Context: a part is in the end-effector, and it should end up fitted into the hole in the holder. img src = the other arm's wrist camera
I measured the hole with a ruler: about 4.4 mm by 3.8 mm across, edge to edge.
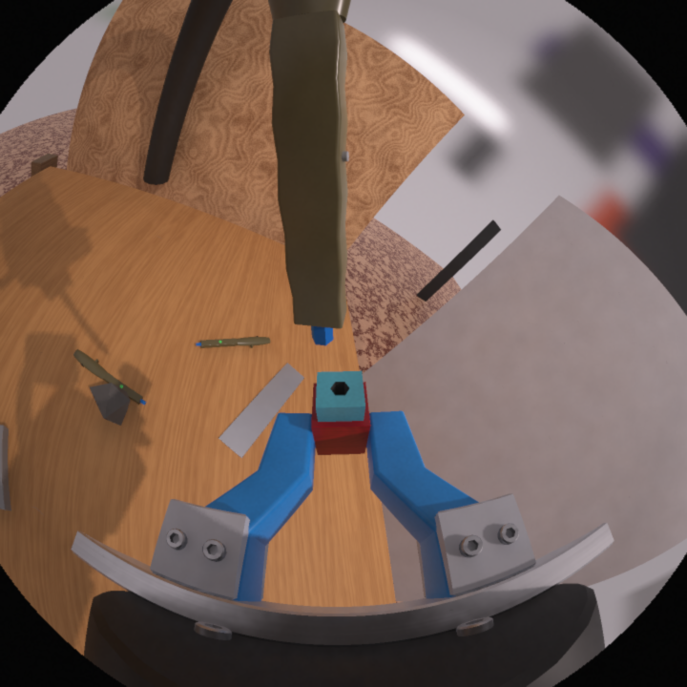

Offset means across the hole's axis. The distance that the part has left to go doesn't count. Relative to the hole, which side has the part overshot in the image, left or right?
Left
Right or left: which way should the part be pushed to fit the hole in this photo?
It should be pushed to the right.
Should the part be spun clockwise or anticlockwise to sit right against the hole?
anticlockwise
